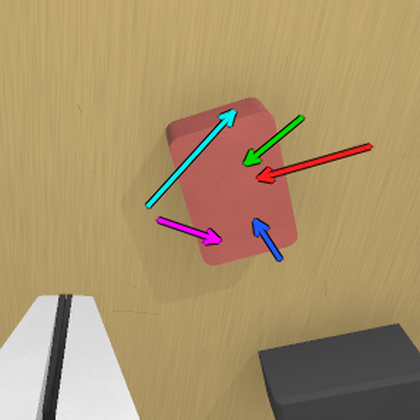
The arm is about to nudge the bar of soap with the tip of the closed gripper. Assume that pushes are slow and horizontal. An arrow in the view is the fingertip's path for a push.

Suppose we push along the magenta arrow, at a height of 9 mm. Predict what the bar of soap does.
It slides, and turns counterclockwise by about 25° (seen from above).
